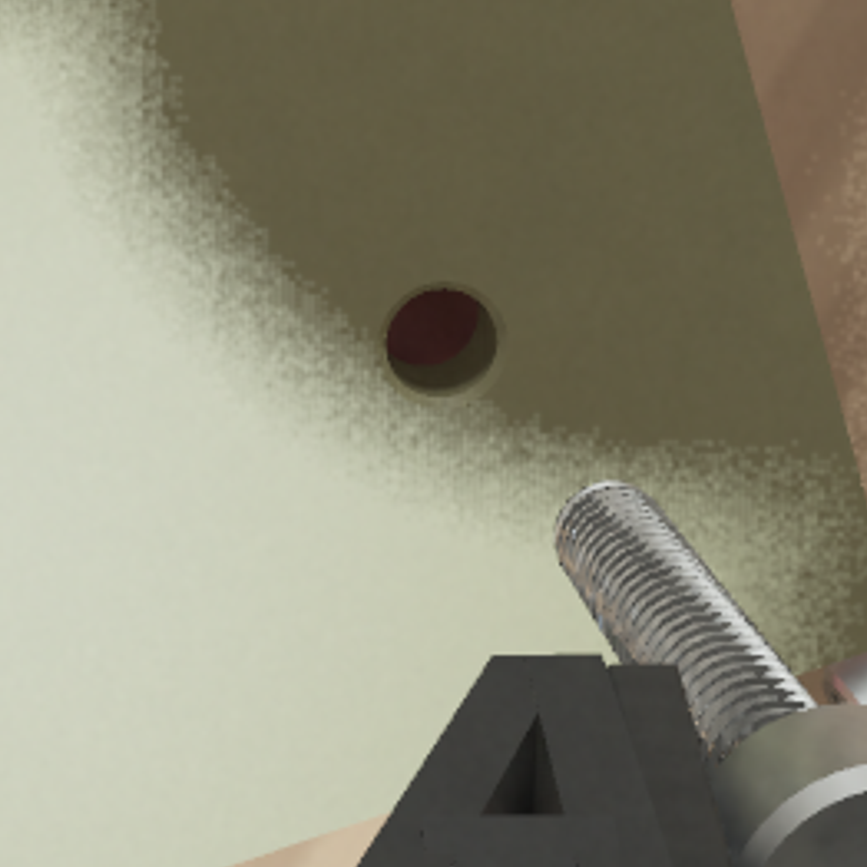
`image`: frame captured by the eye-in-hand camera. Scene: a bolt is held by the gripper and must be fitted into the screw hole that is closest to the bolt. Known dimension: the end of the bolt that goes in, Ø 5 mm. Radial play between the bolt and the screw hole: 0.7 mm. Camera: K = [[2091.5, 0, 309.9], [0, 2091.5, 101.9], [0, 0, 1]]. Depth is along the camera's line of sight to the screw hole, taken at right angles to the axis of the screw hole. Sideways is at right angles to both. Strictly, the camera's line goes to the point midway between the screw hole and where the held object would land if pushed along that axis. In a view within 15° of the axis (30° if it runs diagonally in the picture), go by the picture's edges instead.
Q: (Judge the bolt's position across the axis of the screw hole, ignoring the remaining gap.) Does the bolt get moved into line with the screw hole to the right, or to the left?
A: left

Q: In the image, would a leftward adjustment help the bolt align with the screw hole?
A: Yes
